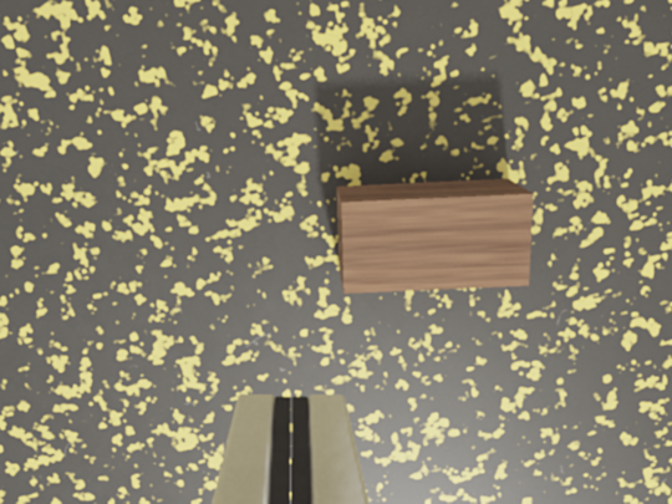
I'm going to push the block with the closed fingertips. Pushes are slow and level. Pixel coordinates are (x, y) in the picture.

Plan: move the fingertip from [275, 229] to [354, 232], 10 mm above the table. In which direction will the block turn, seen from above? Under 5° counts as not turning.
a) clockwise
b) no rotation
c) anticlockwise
b
